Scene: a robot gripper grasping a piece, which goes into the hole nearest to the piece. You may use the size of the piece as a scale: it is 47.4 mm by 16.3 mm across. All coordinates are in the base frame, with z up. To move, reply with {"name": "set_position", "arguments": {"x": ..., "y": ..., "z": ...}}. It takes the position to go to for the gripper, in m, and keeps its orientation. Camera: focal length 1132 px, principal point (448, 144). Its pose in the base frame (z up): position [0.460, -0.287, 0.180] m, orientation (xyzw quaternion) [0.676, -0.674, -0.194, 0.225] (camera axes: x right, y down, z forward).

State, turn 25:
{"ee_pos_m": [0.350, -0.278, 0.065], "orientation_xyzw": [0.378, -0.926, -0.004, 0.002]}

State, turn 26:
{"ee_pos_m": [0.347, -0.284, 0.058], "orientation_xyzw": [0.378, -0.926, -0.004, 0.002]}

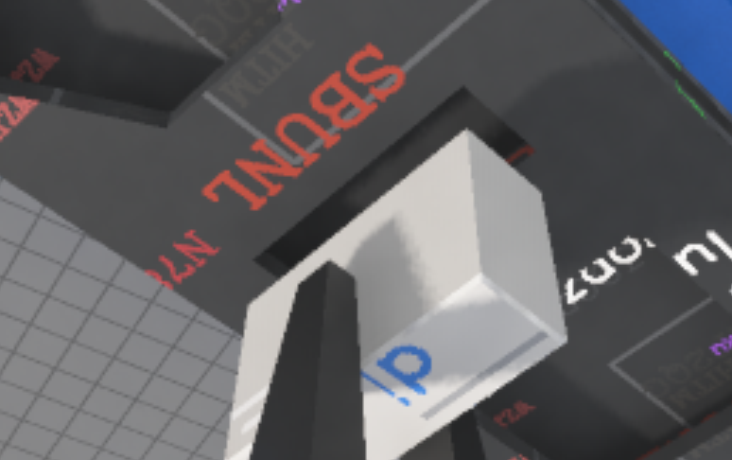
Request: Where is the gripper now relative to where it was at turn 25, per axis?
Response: [-0.003, -0.006, -0.007]
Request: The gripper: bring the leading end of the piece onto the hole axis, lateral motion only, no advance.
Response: {"name": "set_position", "arguments": {"x": 0.347, "y": -0.284, "z": 0.058}}
